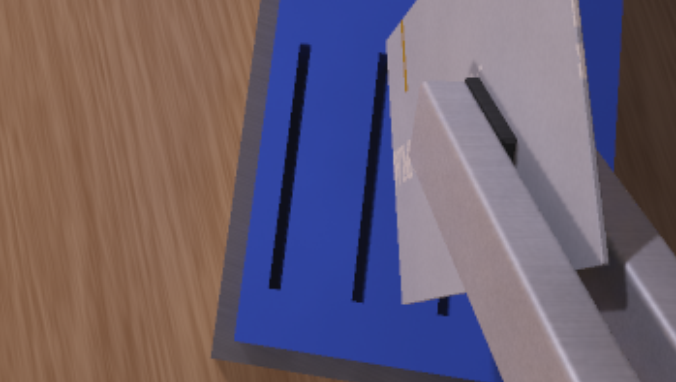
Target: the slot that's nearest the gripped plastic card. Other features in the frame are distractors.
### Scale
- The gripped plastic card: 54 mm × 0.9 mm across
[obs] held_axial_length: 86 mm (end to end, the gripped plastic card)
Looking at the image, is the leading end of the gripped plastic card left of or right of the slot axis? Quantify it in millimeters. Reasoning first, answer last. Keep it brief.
Tip at (395, 168), slot at (371, 174)
Gap along the axis ≈ 16.7 mm
Pushed straight in, it lands at (384, 180)
Its miss has a component of 12.7 px right
Scale that way ≈ 4.64 px/mm
Offset = 12.7 / 4.64 = 2.7 mm
=> right, 2.7 mm

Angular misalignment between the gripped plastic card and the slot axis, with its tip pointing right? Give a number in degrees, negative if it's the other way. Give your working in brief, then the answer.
Tip at (395, 168)
50 mm back along its center line: (476, 106)
If it were straight, that would be at (443, 116)
The difference has a component of 34.7 px right
At about 6.77 px/mm, that's 34.7 / 6.77 = 5.1 mm
Its upper end leans asin(5.1 / 50) = 6° that way, so its tip points left
=> -6

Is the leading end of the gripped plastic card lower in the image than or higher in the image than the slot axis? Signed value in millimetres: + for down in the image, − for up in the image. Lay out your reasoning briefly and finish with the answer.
Tip at (395, 168), slot at (371, 174)
Gap along the axis ≈ 16.7 mm
Pushed straight in, it lands at (384, 180)
Its miss has a component of 6.2 px down in the image
Scale that way ≈ 4.53 px/mm
Offset = 6.2 / 4.53 = 1.4 mm
=> 1.4

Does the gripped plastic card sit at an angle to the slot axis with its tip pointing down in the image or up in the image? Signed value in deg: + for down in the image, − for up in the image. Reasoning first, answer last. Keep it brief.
Tip at (395, 168)
50 mm back along its center line: (476, 106)
If it were straight, that would be at (443, 116)
The difference has a component of 9.4 px up in the image
At about 6.45 px/mm, that's 9.4 / 6.45 = 1.5 mm
Its upper end leans asin(1.5 / 50) = 2° that way, so its tip points down in the image
=> 2

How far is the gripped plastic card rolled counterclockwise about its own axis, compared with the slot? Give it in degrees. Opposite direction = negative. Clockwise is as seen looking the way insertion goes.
9

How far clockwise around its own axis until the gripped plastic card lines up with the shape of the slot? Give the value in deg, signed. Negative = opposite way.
9

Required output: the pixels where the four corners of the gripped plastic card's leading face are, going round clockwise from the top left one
(386, 47), (390, 47), (406, 297), (401, 297)

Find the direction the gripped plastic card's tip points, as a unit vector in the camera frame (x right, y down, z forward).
[0.00, 0.26, 0.97]
